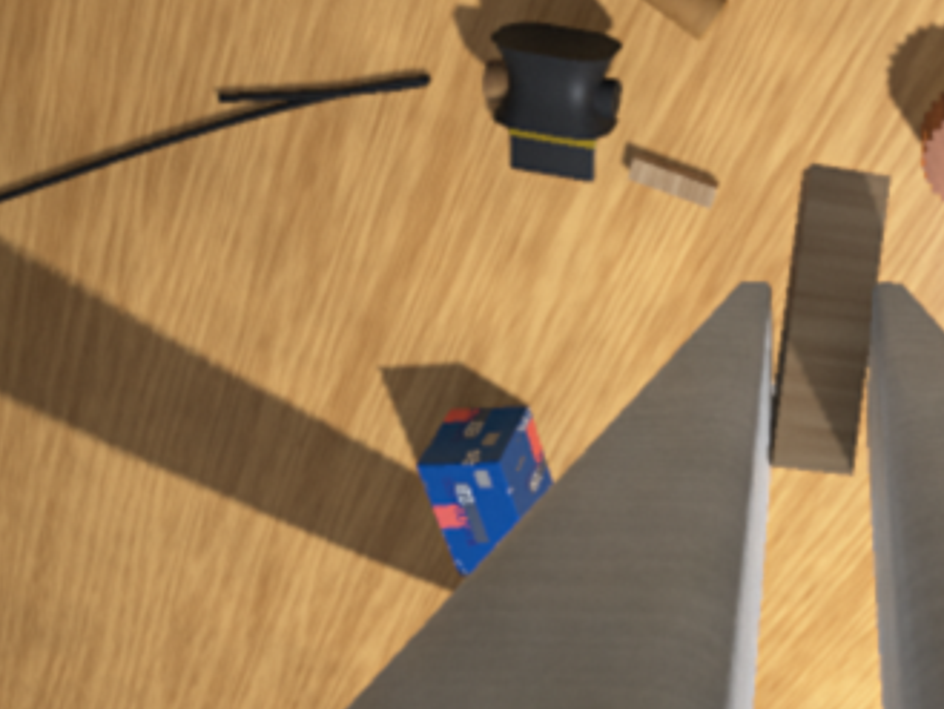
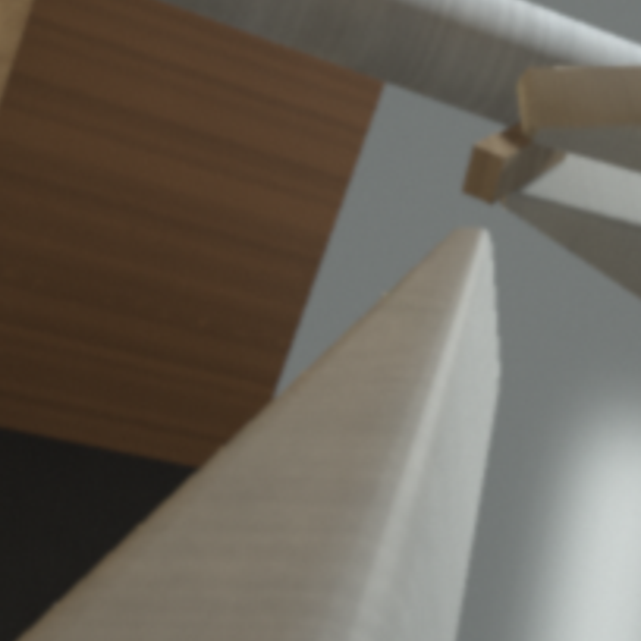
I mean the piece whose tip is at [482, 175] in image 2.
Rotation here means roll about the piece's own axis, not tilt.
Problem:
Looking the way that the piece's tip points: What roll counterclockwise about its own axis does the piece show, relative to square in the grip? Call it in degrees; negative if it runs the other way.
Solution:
-11
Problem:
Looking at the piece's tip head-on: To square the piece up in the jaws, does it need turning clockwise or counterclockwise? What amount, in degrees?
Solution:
clockwise, 11°
